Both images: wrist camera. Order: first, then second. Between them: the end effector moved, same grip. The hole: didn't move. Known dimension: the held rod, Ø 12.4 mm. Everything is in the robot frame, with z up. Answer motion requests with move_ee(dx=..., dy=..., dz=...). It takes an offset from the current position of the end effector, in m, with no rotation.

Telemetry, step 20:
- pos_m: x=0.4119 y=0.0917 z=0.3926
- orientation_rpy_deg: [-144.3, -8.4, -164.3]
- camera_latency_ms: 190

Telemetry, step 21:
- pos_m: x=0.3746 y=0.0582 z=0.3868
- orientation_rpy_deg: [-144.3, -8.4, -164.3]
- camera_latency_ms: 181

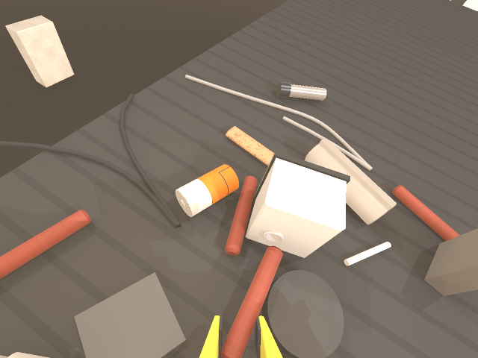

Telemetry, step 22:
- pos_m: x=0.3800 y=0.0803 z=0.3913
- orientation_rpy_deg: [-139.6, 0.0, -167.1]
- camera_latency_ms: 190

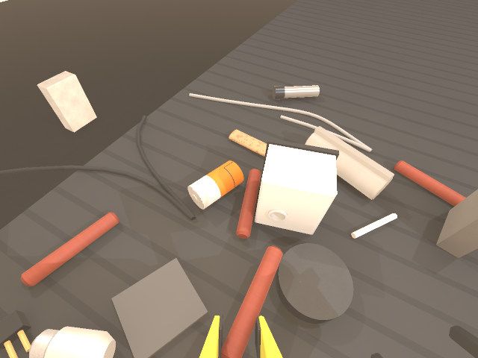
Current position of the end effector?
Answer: x=0.3800 y=0.0803 z=0.3913
